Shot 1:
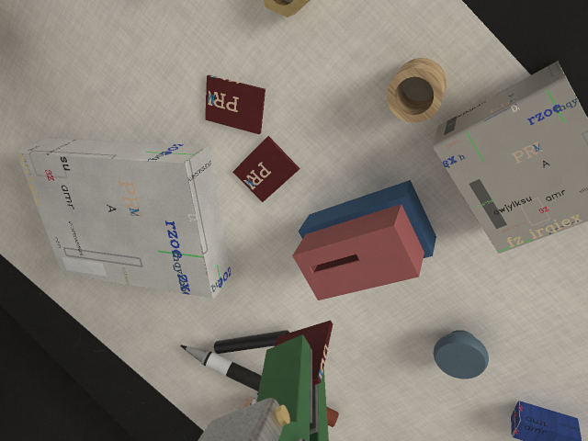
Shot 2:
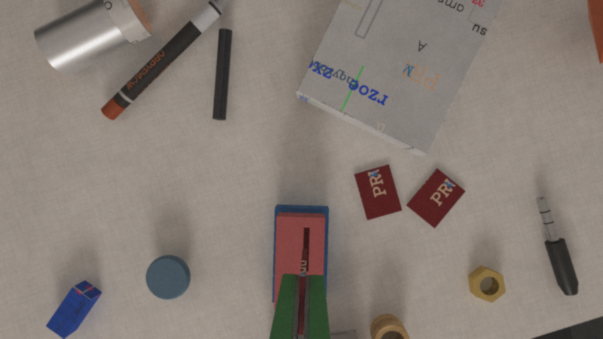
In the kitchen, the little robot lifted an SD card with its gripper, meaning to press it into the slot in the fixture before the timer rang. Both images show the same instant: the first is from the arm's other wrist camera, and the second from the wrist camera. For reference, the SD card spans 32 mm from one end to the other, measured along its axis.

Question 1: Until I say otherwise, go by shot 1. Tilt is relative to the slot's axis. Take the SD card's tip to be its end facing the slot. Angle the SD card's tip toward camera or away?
toward
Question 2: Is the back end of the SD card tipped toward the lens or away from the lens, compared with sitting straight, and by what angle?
Toward the lens, 6.3°
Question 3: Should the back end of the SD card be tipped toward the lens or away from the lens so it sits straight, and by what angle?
Away from the lens, 6.3°
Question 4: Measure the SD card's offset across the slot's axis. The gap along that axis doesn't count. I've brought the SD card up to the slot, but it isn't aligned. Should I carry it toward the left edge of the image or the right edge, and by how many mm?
The left edge, 1.1 mm
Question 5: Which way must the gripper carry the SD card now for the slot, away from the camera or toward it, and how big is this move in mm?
Away from the camera, 0.9 mm.
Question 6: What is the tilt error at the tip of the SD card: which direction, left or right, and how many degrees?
Left, 6.1°
